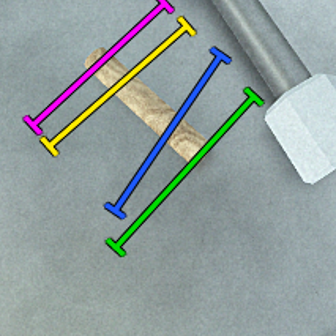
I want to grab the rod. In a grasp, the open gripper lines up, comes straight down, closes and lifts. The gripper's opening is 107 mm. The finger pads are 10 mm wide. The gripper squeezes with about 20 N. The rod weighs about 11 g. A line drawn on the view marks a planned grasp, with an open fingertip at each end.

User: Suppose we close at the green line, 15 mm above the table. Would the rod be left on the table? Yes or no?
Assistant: Yes
